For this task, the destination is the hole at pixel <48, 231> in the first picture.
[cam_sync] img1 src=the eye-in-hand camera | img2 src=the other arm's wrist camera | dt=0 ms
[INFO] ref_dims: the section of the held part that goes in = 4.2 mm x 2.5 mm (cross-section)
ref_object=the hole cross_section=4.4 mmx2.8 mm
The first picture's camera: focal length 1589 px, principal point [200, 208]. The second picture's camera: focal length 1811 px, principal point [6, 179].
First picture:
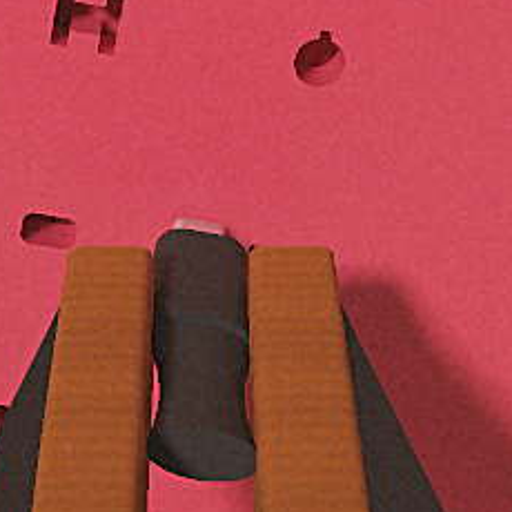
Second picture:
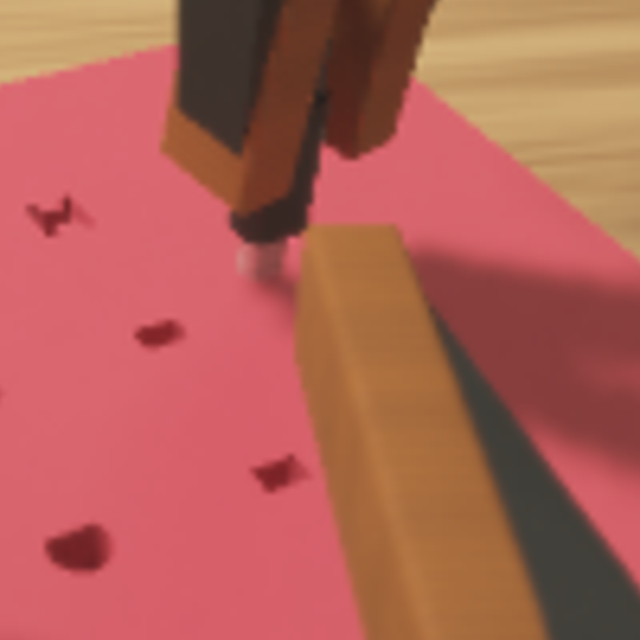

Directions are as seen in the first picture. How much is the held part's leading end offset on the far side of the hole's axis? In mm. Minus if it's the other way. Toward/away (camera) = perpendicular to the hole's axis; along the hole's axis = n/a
-1
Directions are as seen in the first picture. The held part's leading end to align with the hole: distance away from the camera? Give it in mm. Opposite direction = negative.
1
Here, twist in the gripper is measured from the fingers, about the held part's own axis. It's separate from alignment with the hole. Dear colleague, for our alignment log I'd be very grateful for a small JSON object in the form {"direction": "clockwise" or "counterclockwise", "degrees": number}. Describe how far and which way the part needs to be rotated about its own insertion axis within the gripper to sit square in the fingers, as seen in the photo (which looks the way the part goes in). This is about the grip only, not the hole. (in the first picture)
{"direction": "counterclockwise", "degrees": 12}
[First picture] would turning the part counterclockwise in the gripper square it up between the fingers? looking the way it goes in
yes
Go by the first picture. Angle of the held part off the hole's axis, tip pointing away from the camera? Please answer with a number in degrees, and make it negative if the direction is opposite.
0
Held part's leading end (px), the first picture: [198, 233]
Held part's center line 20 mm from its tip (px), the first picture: [201, 358]
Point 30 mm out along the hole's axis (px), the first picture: [15, 433]
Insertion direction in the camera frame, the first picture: [-0.02, -0.41, 0.91]
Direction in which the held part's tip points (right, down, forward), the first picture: [-0.01, -0.41, 0.91]
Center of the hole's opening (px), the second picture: [161, 334]
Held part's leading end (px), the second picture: [259, 269]
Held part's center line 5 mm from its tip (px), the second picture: [267, 224]
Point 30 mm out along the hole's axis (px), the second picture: [202, 30]
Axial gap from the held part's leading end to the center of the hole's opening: 1 mm
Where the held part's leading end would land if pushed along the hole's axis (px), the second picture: [257, 281]
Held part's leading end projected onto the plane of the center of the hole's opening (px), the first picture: [198, 226]
